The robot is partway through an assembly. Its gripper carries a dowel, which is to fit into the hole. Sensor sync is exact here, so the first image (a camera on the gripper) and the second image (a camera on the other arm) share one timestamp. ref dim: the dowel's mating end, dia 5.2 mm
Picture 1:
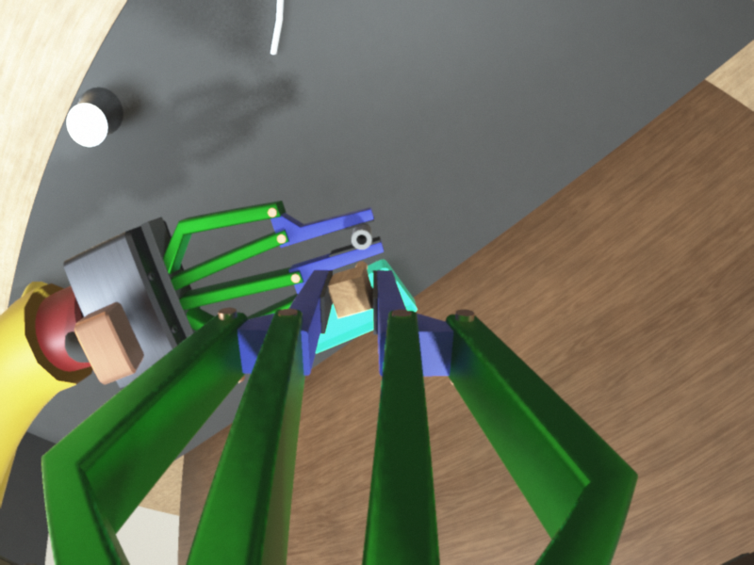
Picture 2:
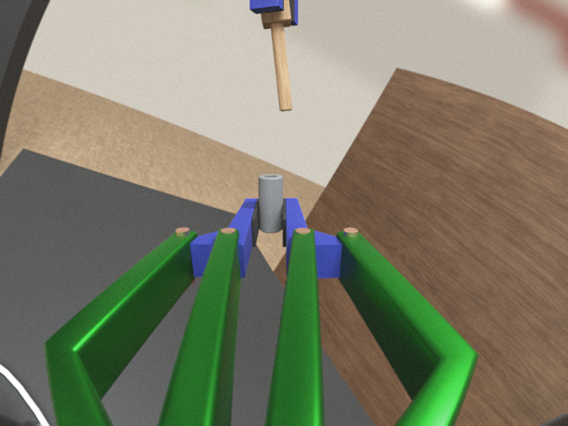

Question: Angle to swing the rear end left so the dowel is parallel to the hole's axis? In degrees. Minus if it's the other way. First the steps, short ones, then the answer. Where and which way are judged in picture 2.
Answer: Tip at x=286, y=111
30 mm back along its center line: x=278, y=40
If it were straight, that would be at x=286, y=40
The difference has a component of 7.5 px left
At about 2.46 px/mm, that's 7.5 / 2.46 = 3.0 mm
Its rear end leans asin(3.0 / 30) = 6° that way, so its tip points right
=> -6
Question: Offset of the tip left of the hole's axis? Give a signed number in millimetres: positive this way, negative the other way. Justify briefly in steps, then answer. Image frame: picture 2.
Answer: Tip at x=286, y=111, hole at x=270, y=176
Gap along the axis ≈ 27.6 mm
Pushed straight in, it lands at x=286, y=176
Its miss has a component of 15.5 px right
Scale that way ≈ 2.36 px/mm
Offset = 15.5 / 2.36 = 6.6 mm
=> -6.6
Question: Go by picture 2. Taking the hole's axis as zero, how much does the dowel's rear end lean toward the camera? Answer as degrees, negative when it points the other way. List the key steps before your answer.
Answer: Tip at x=286, y=111
30 mm back along its center line: x=278, y=40
If it were straight, that would be at x=286, y=40
The difference has a component of 0.3 px toward the camera
At about 0.58 px/mm, that's 0.3 / 0.58 = 0.5 mm
Its rear end leans asin(0.5 / 30) = 1° that way, so its tip points away from the camera
=> 1
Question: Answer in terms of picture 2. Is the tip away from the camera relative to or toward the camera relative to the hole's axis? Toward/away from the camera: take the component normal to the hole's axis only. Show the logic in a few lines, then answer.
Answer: Tip at x=286, y=111, hole at x=270, y=176
Gap along the axis ≈ 27.6 mm
Pushed straight in, it lands at x=286, y=176
Its miss has a component of 0.6 px toward the camera
Scale that way ≈ 0.42 px/mm
Offset = 0.6 / 0.42 = 1.4 mm
=> Toward
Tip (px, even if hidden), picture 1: x=361, y=266
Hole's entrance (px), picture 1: x=361, y=239
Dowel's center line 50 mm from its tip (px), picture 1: x=351, y=292
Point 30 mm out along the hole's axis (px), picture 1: x=360, y=253
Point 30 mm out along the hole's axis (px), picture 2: x=270, y=105
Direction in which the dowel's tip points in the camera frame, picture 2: [0.10, 0.95, 0.31]
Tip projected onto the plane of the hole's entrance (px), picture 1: x=362, y=252
